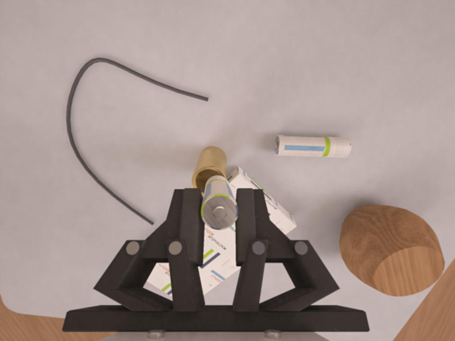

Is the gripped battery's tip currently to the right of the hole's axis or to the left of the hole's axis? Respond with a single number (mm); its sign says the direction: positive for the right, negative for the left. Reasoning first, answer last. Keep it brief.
Leading end at (217, 187), hole at (209, 182)
Gap along the axis ≈ 4.4 mm
Pushed straight in, it lands at (217, 183)
Its miss has a component of 8.9 px to the right
Scale that way ≈ 1.64 px/mm
Offset = 8.9 / 1.64 = 5.4 mm
Answer: 5.4
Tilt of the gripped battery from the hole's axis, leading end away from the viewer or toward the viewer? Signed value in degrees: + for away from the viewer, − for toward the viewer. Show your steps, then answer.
If it were straight, the gripped battery would be seen about 28° from end-on
It's seen about 11° from end-on
Its tail end leans 28 - 11 = 17° toward the viewer, so its leading end points away from the viewer
Answer: 17
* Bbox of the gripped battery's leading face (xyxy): [205, 175, 229, 198]
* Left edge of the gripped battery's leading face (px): (205, 185)
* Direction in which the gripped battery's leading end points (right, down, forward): [-0.06, -0.12, 0.99]
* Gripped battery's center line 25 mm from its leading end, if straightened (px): (215, 210)
